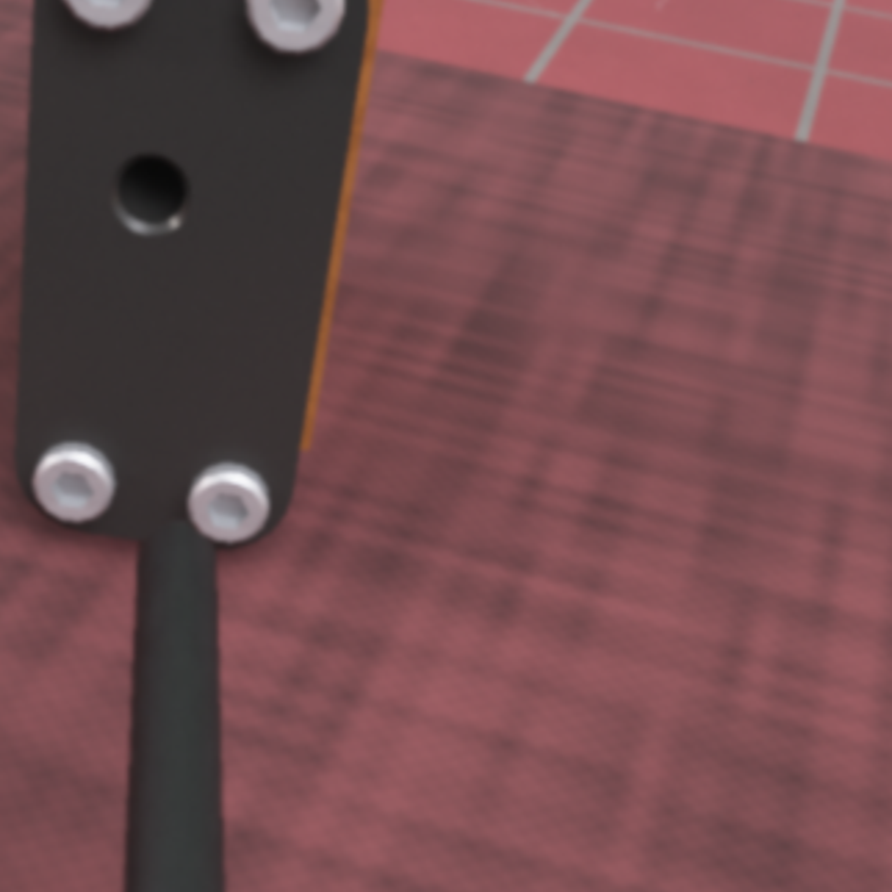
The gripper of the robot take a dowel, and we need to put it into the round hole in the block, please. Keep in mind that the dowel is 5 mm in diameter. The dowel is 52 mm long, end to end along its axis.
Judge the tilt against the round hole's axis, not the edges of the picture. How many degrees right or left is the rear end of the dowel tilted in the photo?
5° right.
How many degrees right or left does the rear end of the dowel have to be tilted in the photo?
5° left.
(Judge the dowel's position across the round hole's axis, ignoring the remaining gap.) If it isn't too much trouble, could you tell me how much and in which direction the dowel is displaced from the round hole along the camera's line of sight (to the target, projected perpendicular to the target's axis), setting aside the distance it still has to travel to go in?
5 mm away from the camera
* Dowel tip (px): (177, 534)
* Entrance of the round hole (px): (150, 194)
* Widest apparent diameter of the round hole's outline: 69 px
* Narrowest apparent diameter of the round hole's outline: 65 px
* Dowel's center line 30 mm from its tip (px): (174, 852)
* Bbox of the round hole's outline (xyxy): [117, 160, 184, 227]
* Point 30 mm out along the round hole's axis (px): (101, 368)
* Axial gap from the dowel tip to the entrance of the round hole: 39 mm
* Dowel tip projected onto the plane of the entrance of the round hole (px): (223, 278)
